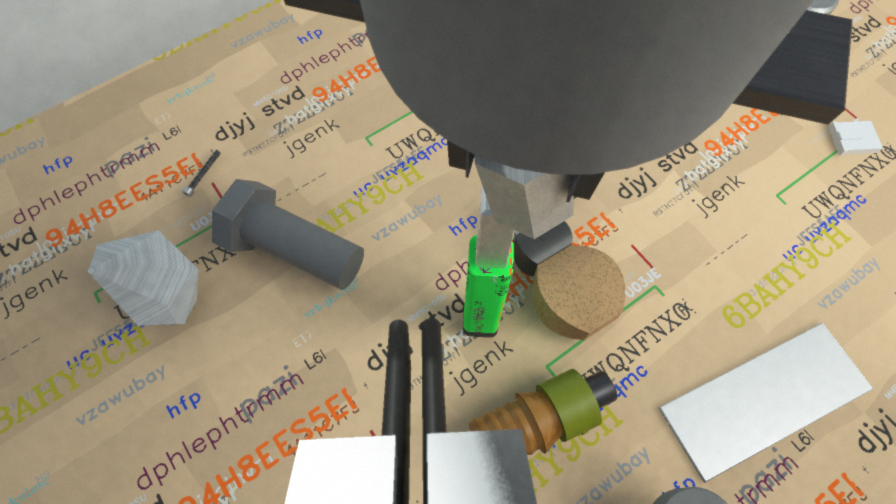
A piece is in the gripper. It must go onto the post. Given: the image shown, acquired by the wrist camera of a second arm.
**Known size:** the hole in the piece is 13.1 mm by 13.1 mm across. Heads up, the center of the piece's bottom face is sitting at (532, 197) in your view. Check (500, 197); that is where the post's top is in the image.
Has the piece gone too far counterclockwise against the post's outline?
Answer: Yes

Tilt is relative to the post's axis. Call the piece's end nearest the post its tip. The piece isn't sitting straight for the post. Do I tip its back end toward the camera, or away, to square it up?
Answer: Away

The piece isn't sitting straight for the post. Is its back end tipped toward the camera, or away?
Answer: Toward

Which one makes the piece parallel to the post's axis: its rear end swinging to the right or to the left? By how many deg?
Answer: 10° right

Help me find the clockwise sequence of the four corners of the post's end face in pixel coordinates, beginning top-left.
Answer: (485, 183), (516, 185), (515, 212), (484, 210)

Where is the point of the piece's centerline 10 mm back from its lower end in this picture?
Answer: (530, 185)

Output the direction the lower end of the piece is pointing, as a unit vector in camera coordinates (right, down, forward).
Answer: [0.19, 0.31, 0.93]

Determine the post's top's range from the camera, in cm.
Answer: 20.6 cm

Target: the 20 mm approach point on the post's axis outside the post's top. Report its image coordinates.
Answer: (505, 165)

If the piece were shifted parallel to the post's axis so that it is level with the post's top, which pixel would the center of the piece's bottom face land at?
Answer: (531, 202)

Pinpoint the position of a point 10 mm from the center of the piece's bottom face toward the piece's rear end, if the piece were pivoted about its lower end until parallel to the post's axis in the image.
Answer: (536, 181)
